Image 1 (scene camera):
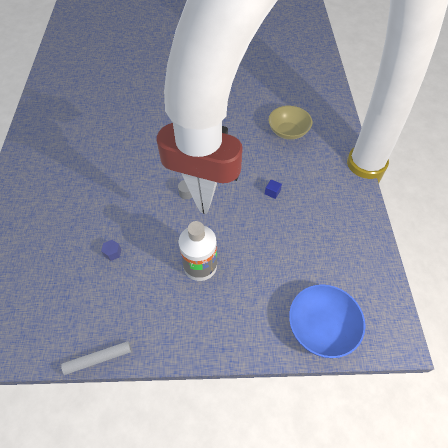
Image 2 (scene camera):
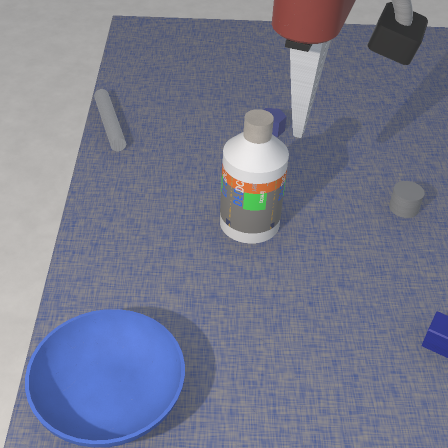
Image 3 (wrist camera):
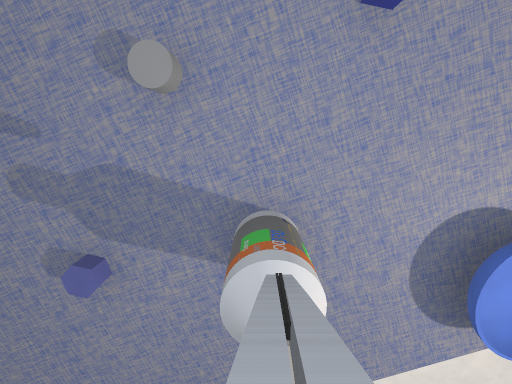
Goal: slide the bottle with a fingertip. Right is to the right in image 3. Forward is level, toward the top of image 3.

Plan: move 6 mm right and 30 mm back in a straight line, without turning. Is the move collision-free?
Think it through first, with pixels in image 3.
Path of the gripper's tip: (278, 280) to (289, 336)
Height above the table: 130 mm to 130 mm
After 22 mm, a finger hits the bottle at (281, 345).
Answer: No.
